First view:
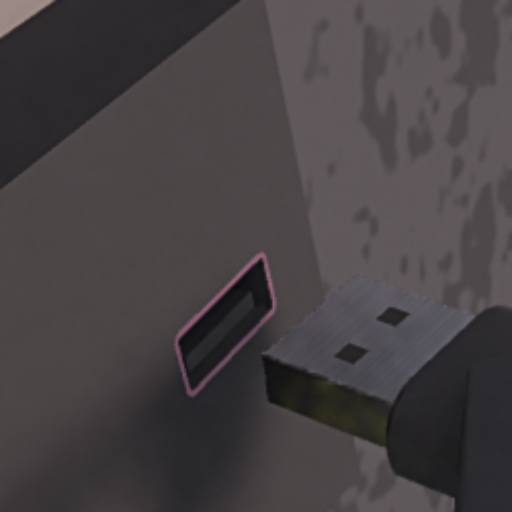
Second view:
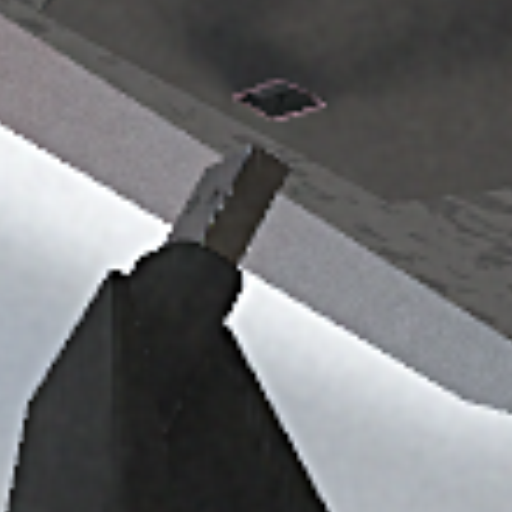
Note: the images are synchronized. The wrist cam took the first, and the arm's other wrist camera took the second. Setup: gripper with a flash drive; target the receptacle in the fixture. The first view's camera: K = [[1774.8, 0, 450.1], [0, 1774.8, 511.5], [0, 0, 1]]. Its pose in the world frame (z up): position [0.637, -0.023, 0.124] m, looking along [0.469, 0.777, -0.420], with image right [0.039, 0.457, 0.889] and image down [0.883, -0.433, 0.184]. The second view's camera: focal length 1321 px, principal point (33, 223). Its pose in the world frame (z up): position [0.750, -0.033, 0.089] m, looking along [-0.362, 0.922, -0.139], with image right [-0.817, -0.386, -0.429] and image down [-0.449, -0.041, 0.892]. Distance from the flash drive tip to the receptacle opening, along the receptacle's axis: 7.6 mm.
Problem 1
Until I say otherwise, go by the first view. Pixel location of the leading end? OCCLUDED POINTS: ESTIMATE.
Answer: (311, 336)
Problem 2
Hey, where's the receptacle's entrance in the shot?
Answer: (226, 322)
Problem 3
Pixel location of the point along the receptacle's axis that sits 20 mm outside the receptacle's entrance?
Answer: (460, 361)
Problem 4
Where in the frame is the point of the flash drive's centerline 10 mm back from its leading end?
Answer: (423, 378)
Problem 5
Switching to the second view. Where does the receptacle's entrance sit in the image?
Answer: (278, 100)
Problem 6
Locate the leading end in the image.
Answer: (248, 167)
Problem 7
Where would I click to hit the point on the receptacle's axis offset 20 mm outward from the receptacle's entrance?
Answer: (196, 278)
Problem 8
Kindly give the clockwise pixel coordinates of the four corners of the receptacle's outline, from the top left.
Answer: (236, 98), (282, 80), (323, 103), (274, 118)
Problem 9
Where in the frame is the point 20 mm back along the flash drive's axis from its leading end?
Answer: (153, 335)
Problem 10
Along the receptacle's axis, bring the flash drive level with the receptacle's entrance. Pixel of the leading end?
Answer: (278, 100)
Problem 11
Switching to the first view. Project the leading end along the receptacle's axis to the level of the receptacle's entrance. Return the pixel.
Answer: (226, 322)
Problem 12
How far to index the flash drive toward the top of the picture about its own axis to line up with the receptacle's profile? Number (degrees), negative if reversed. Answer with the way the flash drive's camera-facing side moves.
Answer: 0.0
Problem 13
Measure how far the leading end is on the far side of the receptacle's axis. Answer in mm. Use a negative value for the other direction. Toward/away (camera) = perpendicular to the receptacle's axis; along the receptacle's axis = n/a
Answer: 0.0
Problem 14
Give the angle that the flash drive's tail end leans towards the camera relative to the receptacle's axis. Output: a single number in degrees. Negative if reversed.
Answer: 1.4
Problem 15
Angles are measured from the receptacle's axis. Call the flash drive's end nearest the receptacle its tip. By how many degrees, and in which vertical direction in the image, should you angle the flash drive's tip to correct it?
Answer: 9.4° down
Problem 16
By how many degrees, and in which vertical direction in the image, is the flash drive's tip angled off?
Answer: 9.4° up
